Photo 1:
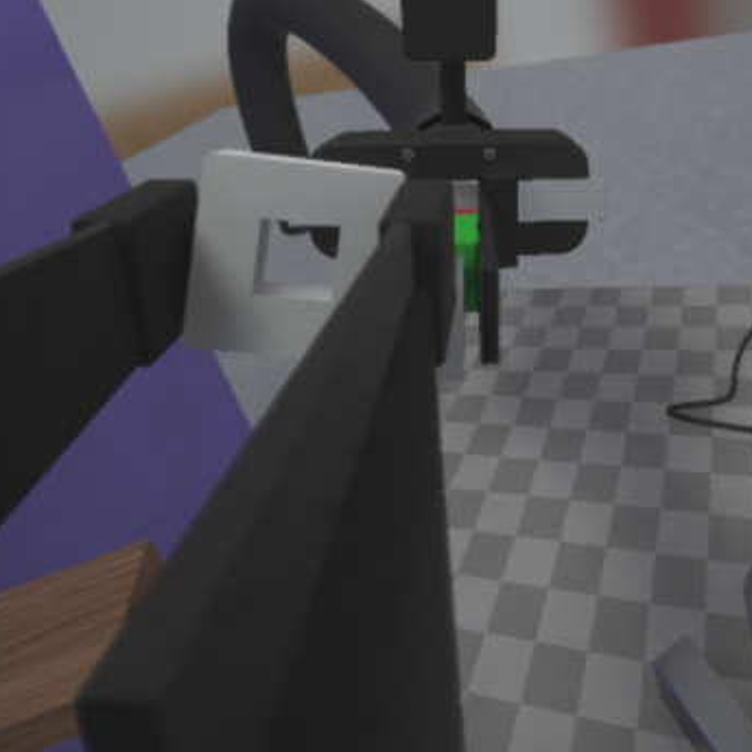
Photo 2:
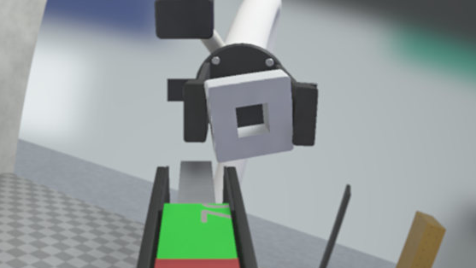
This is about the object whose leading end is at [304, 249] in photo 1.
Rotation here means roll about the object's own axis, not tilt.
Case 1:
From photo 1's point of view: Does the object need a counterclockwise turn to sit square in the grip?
Yes
